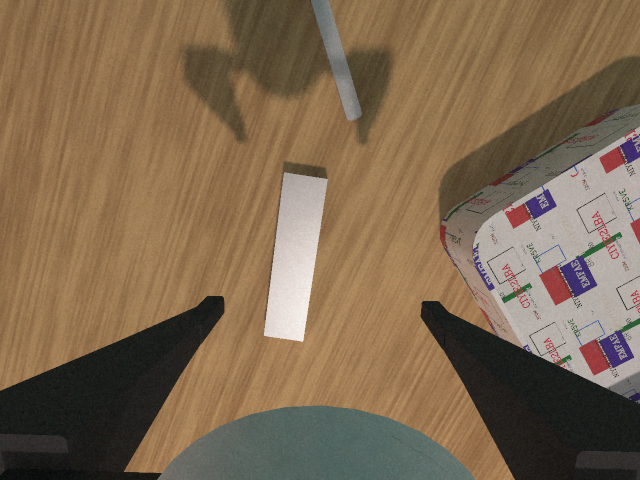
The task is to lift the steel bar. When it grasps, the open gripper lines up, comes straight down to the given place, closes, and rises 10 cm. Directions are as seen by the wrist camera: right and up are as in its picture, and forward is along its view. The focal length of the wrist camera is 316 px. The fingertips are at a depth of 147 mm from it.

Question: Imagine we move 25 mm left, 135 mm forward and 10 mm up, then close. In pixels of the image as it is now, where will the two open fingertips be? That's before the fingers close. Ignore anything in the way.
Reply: (242, 262) and (344, 264)

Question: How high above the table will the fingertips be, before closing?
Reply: 25 mm

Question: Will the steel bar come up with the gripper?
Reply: No

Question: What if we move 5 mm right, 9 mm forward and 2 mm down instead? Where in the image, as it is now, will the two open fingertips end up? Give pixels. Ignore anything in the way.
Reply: (240, 304) and (426, 308)

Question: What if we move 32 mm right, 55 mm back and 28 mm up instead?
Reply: (278, 248) and (593, 254)
